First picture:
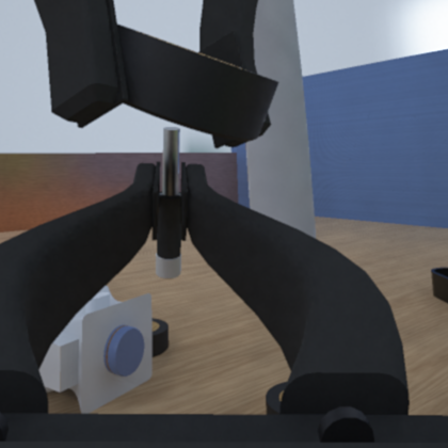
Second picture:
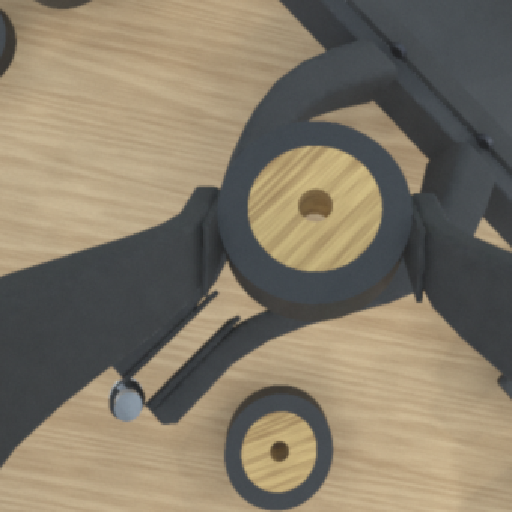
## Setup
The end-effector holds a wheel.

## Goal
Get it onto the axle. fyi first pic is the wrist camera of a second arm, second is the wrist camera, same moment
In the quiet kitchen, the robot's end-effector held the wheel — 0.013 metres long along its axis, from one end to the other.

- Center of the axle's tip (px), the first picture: (171, 128)
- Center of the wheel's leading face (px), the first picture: (171, 108)
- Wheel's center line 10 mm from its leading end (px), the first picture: (187, 62)
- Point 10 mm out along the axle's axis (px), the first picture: (172, 95)
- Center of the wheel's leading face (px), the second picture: (314, 229)
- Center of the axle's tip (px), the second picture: (128, 406)
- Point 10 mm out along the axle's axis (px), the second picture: (129, 410)
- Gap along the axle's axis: 13.6 mm
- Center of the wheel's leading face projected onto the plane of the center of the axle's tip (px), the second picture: (299, 239)
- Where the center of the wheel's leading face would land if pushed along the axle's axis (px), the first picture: (169, 172)
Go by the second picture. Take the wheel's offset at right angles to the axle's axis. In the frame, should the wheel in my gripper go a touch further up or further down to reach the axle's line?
down
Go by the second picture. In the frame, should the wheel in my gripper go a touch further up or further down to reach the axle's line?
down
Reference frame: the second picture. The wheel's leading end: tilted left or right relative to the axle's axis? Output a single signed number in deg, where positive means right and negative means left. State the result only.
+14
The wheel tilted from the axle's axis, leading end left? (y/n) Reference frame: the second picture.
No
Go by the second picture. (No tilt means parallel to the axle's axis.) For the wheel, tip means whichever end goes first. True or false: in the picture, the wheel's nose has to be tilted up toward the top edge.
True
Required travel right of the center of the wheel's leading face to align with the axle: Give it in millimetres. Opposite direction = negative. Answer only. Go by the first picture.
+0.3
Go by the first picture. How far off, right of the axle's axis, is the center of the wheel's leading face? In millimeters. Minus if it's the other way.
-0.3
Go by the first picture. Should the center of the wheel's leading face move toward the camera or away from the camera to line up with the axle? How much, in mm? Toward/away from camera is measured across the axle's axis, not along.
Away, 46.7 mm
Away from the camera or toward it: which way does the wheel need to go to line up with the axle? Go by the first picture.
away
